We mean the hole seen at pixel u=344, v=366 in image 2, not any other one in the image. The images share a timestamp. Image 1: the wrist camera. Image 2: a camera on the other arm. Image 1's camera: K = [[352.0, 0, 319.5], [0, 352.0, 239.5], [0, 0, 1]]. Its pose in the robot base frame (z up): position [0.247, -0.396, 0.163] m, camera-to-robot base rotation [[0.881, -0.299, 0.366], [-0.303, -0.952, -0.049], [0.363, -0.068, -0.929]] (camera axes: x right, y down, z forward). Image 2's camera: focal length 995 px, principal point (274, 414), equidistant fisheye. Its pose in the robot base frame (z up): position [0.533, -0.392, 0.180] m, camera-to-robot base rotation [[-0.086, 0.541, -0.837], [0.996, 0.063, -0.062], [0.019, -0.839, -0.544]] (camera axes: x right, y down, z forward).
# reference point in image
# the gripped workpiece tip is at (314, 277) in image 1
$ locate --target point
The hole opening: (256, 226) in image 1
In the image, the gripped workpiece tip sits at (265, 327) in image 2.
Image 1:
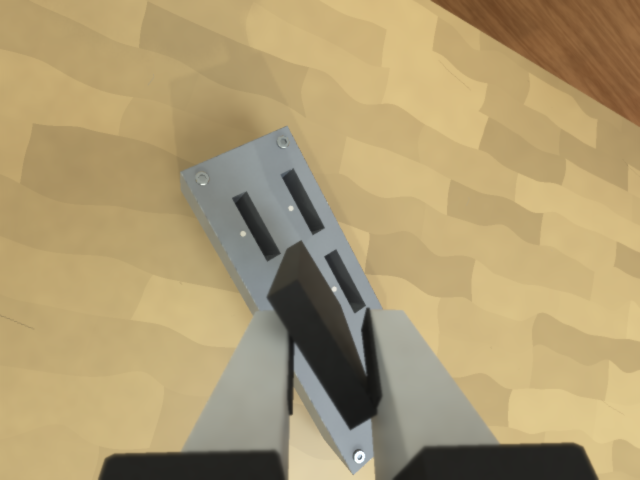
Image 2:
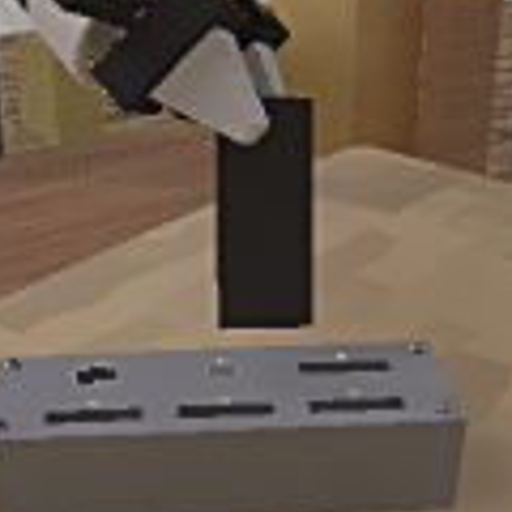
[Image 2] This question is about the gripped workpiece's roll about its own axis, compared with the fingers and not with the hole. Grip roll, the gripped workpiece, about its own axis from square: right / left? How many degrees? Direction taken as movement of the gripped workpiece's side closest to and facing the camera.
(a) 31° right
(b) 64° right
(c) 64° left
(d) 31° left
a
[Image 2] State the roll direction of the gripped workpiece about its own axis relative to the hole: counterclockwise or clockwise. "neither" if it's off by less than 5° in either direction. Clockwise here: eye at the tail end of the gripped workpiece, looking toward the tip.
neither
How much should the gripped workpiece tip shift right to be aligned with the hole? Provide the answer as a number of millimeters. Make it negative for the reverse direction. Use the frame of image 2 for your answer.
23.4
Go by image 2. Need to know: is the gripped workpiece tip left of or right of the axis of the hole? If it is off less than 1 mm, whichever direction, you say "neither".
Left
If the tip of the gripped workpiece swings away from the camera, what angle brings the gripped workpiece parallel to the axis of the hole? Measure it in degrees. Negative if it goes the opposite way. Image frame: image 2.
21
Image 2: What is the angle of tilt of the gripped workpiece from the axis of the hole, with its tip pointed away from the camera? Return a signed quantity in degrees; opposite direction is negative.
-21
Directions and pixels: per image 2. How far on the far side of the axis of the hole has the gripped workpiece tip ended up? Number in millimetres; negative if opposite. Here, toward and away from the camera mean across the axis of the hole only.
-8.8
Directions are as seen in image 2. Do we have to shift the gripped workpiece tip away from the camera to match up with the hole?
Yes
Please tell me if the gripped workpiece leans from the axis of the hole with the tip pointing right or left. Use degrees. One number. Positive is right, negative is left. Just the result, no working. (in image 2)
2
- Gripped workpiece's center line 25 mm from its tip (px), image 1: (316, 295)
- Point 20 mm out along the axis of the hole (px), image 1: (268, 220)
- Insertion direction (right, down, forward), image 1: [-0.36, 0.07, 0.93]
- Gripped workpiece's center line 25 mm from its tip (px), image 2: (264, 238)
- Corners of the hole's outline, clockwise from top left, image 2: (298, 363), (387, 360), (391, 370), (301, 373)
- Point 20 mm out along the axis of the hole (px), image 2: (348, 306)
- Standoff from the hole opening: 17.0 mm
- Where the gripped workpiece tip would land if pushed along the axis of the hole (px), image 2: (264, 378)
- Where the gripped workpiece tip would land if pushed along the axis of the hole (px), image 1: (298, 275)
